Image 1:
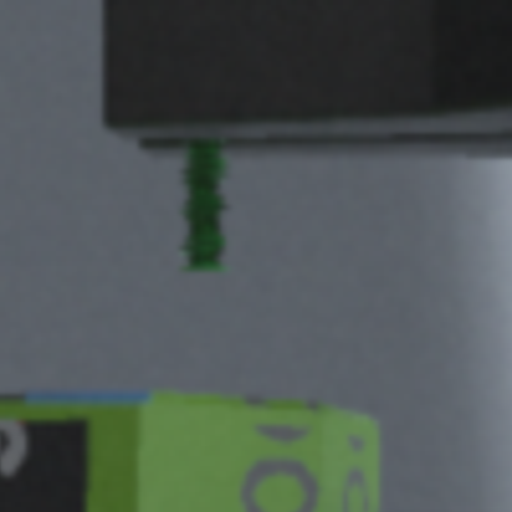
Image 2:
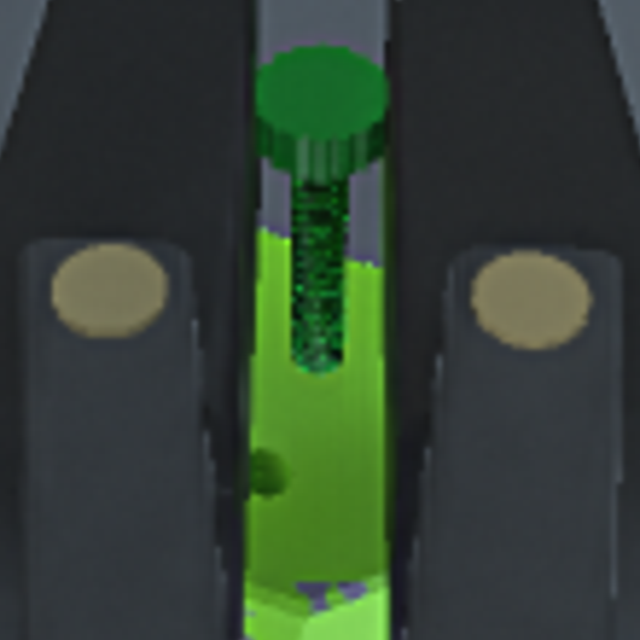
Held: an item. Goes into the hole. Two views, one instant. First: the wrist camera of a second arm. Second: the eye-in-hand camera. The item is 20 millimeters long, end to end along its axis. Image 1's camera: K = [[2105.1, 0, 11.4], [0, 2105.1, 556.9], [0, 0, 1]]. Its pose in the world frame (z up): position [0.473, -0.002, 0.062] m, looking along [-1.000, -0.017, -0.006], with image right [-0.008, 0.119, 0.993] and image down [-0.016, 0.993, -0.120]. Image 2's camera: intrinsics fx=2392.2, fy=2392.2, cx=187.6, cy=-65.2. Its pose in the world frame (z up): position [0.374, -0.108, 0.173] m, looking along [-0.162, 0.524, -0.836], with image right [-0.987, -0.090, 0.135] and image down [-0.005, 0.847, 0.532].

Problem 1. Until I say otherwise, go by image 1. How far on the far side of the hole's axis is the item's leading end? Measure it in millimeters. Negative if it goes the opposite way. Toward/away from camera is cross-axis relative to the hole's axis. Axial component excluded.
2
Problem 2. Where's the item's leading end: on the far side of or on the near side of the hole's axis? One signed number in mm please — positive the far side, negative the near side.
2
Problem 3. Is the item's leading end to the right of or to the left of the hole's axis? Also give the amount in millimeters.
1 mm left
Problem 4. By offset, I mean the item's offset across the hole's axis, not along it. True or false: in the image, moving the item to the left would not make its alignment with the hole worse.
False
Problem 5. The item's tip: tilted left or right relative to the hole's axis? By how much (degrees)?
1° right
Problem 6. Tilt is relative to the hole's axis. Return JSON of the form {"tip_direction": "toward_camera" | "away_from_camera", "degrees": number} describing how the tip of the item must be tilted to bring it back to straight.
{"tip_direction": "toward_camera", "degrees": 8}
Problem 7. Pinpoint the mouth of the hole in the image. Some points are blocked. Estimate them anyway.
(225, 412)
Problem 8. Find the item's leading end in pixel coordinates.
(204, 271)
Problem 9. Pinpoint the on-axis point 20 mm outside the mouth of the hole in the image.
(233, 77)
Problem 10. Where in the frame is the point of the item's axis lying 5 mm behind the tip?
(204, 187)
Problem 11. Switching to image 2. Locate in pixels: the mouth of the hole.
(264, 472)
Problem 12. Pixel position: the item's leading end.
(318, 355)
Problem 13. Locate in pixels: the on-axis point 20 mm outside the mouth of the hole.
(313, 234)
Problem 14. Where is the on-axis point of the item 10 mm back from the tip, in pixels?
(319, 229)
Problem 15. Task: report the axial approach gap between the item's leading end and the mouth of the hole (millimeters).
9
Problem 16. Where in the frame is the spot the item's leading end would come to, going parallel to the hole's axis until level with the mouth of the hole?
(296, 452)
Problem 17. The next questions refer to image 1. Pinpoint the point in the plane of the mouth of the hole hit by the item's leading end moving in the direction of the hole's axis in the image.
(200, 414)
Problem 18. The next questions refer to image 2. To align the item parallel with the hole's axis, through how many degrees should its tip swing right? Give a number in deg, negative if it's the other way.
-8
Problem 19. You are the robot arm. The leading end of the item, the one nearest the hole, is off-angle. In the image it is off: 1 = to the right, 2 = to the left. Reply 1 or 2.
1
